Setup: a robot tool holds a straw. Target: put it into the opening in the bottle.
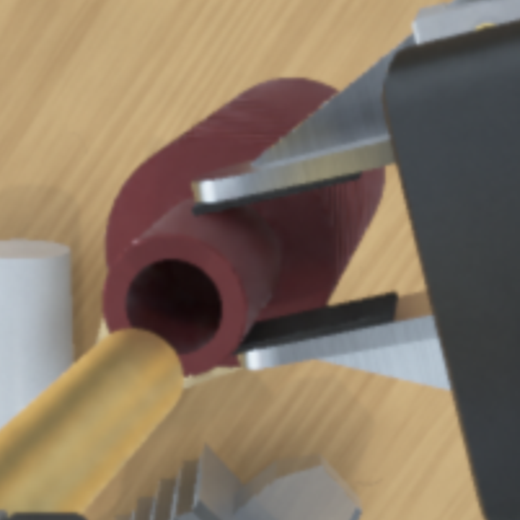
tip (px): (135, 376)
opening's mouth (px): (174, 307)
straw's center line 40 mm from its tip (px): (36, 476)
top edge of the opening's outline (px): (171, 258)
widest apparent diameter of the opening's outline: 100 px
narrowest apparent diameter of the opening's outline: 93 px
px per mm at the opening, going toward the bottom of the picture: 8.2
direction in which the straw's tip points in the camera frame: [0.05, -0.33, 0.94]
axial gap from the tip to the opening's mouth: 17.2 mm
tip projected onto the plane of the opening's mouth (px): (163, 342)
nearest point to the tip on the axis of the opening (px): (146, 338)

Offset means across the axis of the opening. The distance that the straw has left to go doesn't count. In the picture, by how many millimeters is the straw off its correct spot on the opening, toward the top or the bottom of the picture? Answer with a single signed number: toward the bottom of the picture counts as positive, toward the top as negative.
+4.4 mm

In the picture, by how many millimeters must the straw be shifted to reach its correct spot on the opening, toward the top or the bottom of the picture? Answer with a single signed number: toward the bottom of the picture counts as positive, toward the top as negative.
-4.4 mm
